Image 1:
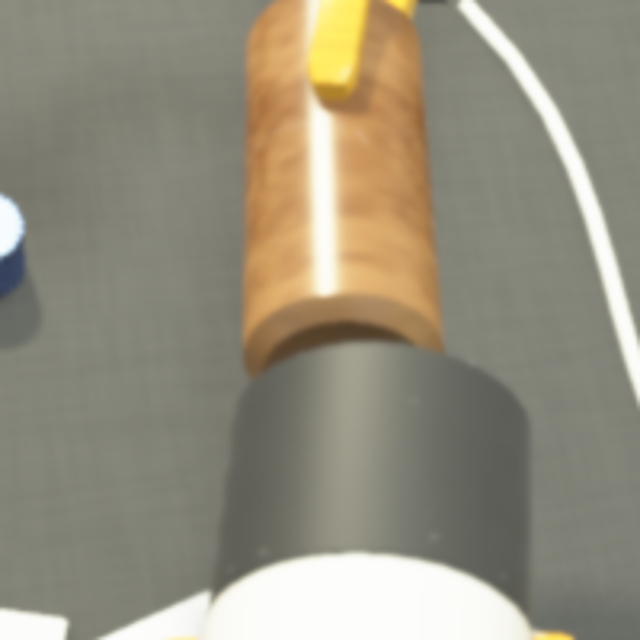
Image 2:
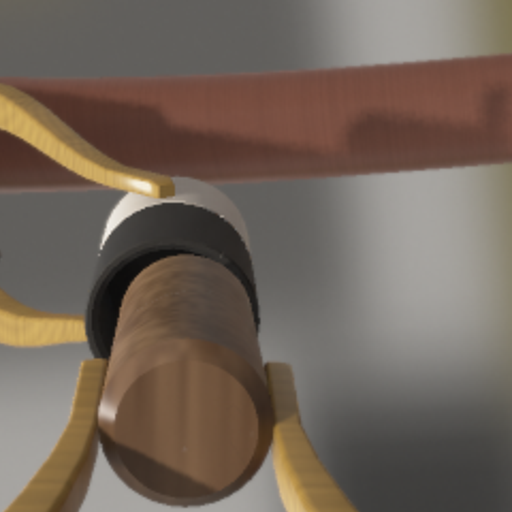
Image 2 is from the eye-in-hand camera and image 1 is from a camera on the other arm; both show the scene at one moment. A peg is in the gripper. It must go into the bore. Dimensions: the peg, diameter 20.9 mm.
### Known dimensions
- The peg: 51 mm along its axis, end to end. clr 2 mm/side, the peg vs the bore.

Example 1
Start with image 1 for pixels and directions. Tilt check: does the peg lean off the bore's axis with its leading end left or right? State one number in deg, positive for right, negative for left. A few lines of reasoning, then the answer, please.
Leading end at [344, 372]
30 mm back along its center line: [337, 164]
If it were straight, that would be at [361, 162]
The difference has a component of 23.9 px left
At about 8.8 px/mm, that's 23.9 / 8.8 = 2.7 mm
Its rear end leans asin(2.7 / 30) = 5° that way, so its leading end points right
Final answer: 5

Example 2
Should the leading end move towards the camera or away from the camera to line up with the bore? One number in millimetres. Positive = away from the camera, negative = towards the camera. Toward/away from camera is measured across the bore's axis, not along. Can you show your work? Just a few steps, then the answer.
Image 1: leading end at [344, 372], bore at [382, 432]
Image 2: leading end at [186, 316], bore at [171, 321]
Let g be the gap along the axis, d the offset away from image 1's camera, and s the offset to the right in image 1
s ≈ -4.2 mm
In image 1 it looks 6.0 mm out along the axis: 0.82 g - 0.58 d - 0.01 s = 6.0
In image 2 it looks 2.2 mm across the axis (right is positive): 0.99 d + 0.12 s = 2.2
Solving: g = 9.2 mm, d = 2.7 mm
Final answer: -2.7

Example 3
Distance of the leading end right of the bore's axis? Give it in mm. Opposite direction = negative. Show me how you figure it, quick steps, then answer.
Leading end at [344, 372], bore at [382, 432]
Gap along the axis ≈ 9.2 mm
Pushed straight in, it lands at [338, 445]
Its miss has a component of 42.5 px left
Scale that way ≈ 10.06 px/mm
Offset = 42.5 / 10.06 = 4.2 mm
Final answer: -4.2
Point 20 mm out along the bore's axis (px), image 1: [391, 278]
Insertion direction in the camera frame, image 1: [-0.04, 0.80, -0.60]
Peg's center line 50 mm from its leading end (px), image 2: [186, 428]
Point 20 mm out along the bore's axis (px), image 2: [169, 368]
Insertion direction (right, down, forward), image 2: [-0.01, -0.25, 0.97]
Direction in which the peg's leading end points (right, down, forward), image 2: [-0.02, -0.16, 0.99]
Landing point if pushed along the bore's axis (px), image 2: [186, 297]

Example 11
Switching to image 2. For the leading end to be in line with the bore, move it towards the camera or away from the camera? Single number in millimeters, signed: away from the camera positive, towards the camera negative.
4.5

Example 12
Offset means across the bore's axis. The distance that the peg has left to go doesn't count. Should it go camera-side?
No.
